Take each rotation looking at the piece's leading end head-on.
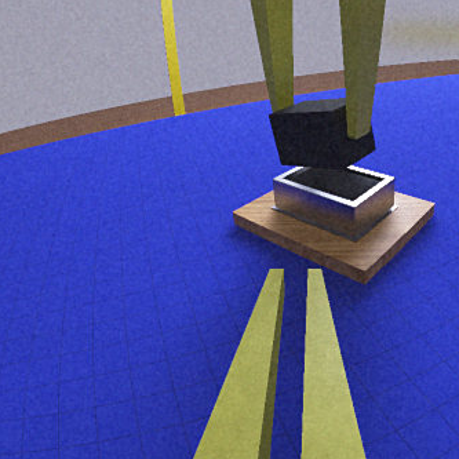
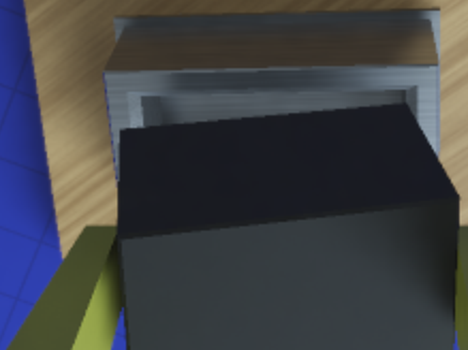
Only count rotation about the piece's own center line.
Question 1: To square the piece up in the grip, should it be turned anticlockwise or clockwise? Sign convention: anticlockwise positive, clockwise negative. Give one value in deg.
0
